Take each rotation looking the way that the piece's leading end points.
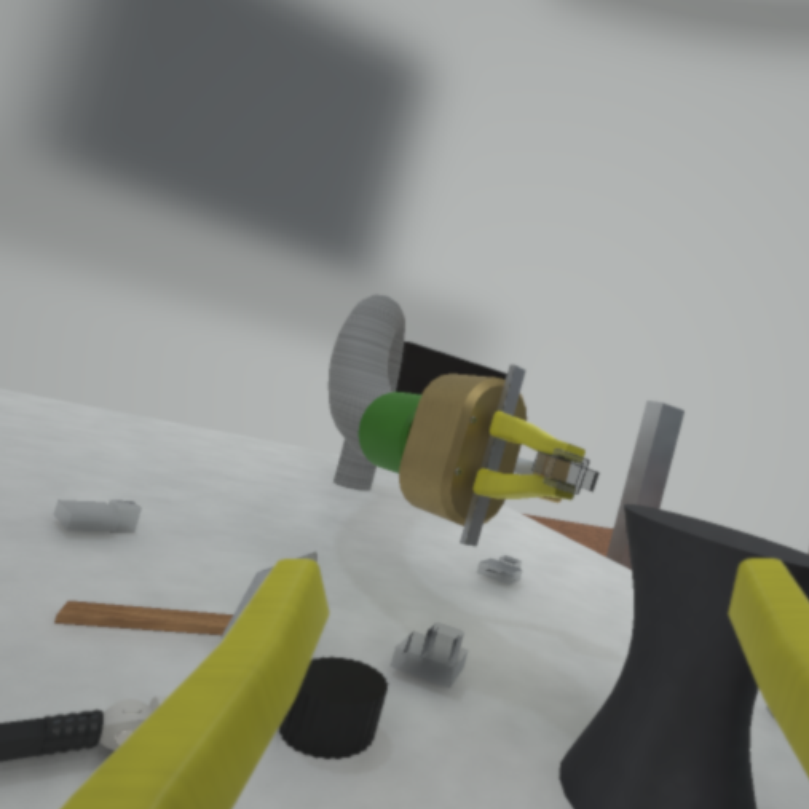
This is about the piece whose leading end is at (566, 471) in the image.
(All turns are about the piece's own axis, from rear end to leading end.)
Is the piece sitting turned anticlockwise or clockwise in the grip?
anticlockwise
